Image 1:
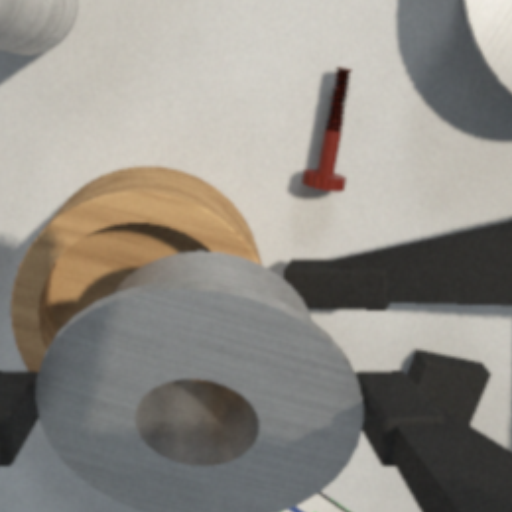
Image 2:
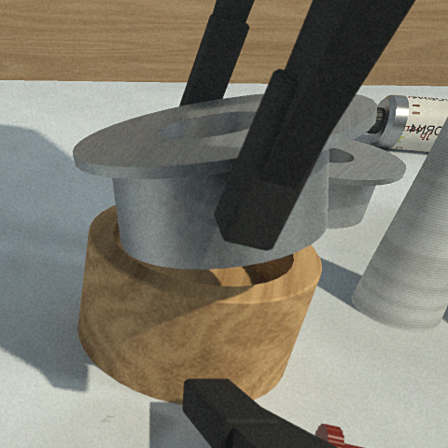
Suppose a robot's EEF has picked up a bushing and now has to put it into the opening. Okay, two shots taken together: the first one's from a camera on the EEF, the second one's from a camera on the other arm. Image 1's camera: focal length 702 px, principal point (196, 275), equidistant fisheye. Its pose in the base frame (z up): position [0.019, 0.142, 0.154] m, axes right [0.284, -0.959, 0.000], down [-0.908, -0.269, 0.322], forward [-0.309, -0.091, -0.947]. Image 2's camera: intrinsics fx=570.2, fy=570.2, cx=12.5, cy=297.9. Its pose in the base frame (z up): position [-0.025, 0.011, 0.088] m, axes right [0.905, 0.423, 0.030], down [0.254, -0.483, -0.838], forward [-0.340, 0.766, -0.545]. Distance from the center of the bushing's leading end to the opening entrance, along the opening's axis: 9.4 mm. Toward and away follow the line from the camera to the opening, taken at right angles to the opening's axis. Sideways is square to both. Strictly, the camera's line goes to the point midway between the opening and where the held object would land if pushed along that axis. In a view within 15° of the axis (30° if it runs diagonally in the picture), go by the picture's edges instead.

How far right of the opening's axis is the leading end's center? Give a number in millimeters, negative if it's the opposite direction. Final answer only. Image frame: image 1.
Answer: 13.1
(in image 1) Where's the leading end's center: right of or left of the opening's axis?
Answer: Right
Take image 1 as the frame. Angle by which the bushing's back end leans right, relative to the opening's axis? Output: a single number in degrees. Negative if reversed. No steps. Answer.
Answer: -4
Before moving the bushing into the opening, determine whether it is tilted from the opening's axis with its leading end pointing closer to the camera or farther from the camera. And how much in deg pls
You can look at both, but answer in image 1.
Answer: Closer, 15°
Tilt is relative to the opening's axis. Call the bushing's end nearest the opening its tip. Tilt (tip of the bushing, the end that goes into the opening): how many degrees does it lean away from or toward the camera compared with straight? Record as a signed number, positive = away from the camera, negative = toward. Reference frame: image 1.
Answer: -15°
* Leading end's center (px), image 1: (207, 343)
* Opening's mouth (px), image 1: (139, 322)
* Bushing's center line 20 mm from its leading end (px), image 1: (197, 420)
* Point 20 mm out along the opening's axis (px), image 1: (131, 368)
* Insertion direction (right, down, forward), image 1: [0.00, -0.32, 0.95]
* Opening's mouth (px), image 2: (200, 240)
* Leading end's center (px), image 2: (217, 228)
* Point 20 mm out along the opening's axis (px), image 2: (220, 156)
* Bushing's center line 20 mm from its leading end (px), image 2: (211, 130)
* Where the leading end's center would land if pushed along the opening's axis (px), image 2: (207, 268)
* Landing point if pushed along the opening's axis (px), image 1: (206, 323)
